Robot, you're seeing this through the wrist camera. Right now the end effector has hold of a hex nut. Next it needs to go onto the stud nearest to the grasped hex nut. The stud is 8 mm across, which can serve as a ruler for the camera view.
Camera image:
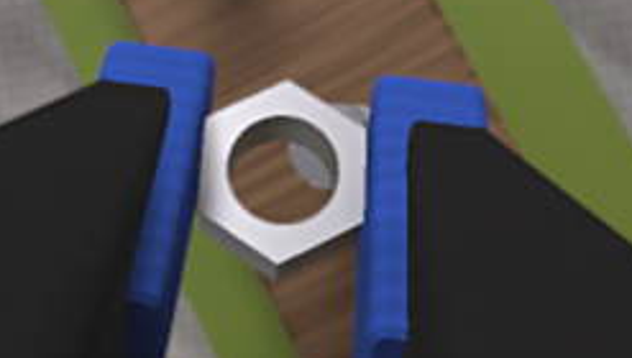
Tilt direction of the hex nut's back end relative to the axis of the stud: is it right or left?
right
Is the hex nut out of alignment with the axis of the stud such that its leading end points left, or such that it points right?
left
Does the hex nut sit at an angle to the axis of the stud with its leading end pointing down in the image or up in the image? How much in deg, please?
19° down
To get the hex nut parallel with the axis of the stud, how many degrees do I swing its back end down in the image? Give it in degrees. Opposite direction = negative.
19
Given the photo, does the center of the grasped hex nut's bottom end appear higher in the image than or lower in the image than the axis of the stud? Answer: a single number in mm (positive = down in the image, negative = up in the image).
3.4
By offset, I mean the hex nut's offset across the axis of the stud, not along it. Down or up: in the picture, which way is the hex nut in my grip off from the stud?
down
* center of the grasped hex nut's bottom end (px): [280, 192]
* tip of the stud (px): [330, 147]
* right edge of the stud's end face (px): [372, 147]
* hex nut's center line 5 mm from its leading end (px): [282, 175]
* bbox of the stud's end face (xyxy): [289, 105, 372, 189]
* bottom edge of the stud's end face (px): [331, 189]
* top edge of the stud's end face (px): [330, 105]
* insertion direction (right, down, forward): [0.20, 0.12, 0.97]
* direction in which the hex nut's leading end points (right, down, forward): [0.01, 0.45, 0.89]
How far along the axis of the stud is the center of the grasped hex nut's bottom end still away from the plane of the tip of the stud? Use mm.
Unclear when looking along the axis: about 5 to 18 mm. A look from the side would help.
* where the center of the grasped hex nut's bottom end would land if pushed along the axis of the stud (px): [299, 184]
